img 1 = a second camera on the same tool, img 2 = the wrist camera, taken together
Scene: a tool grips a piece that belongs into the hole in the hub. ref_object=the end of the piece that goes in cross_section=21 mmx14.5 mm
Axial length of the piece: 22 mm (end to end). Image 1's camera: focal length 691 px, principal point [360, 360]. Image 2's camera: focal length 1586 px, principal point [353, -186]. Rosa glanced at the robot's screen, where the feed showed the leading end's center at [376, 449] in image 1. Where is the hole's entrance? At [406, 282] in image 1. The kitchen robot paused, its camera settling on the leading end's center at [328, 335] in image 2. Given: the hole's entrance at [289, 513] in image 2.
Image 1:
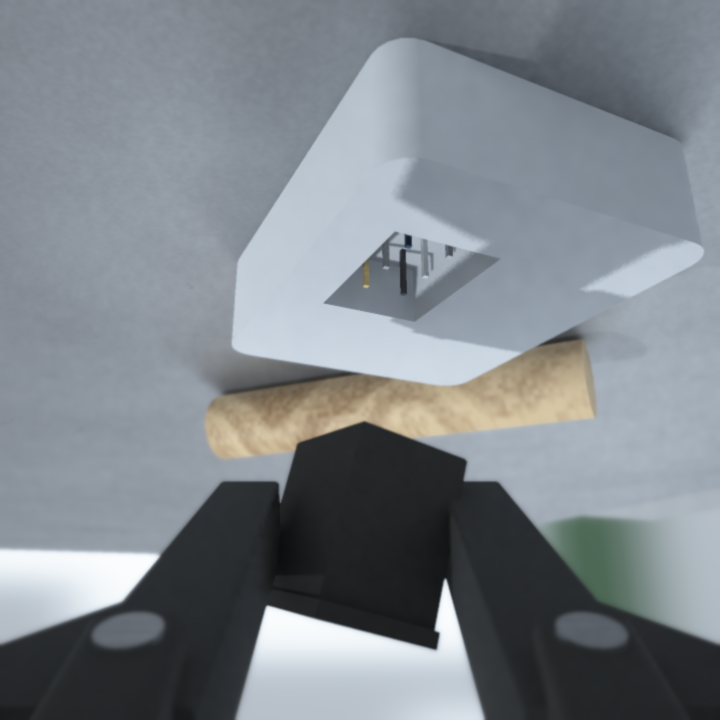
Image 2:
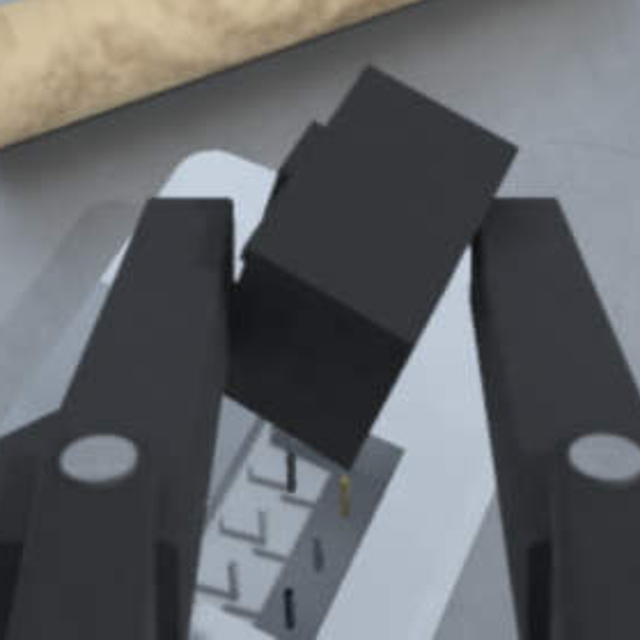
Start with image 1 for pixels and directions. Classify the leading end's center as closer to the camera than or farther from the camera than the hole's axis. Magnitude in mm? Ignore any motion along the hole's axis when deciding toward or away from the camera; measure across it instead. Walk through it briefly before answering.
Image 1: leading end at [376, 449], hole at [406, 282]
Image 2: leading end at [328, 335], hole at [289, 513]
Let g be the gap along the axis, d the offset away from image 1's camera, and s the offset to the right in image 1
s ≈ -4.3 mm
In image 1 it looks 21.4 mm out along the axis: 0.89 g + 0.45 d + 0.01 s = 21.4
In image 2 it looks 14.3 mm out along the axis: 0.44 g + 0.9 d + 0.03 s = 14.3
Solving: g = 21.2 mm, d = 5.6 mm
So: 5.6 mm farther
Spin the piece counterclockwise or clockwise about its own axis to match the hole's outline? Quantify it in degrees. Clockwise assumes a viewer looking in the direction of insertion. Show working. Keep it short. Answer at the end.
Across its leading end, its midline runs from [327, 431] to [423, 466]
Matched to the hole, that would run from [326, 431] to [423, 466]
So it's rolled about 1° clockwise
So: 1° counterclockwise
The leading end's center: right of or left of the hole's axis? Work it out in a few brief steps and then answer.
Leading end at [376, 449], hole at [406, 282]
Gap along the axis ≈ 21.1 mm
Pushed straight in, it lands at [375, 302]
Its miss has a component of 31.2 px left
Scale that way ≈ 7.32 px/mm
Offset = 31.2 / 7.32 = 4.3 mm
So: left
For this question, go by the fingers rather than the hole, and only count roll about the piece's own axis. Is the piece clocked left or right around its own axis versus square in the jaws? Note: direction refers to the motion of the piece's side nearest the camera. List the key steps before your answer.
Across its leading end, its midline runs from [327, 431] to [423, 466]
Square in the fingers, that would run from [322, 436] to [431, 462]
So it's rolled about 26° right
So: right
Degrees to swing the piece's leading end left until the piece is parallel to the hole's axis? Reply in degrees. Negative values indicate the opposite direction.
14
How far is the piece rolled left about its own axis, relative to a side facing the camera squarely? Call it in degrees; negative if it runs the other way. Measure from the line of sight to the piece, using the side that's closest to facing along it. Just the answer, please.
-25
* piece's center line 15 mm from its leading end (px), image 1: [348, 566]
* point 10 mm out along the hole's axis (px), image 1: [408, 352]
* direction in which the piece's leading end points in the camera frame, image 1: [0.24, -0.91, 0.35]
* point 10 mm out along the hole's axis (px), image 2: [286, 461]
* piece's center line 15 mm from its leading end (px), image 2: [369, 241]
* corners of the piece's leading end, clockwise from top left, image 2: [311, 214], [445, 291], [348, 473], [201, 383]
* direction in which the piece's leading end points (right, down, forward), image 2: [-0.24, 0.74, 0.63]
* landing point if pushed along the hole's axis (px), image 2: [331, 453]
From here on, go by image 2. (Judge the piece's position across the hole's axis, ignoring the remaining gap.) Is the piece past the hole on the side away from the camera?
Yes
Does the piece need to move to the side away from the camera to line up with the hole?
No
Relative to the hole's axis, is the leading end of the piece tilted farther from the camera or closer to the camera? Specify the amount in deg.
1° farther
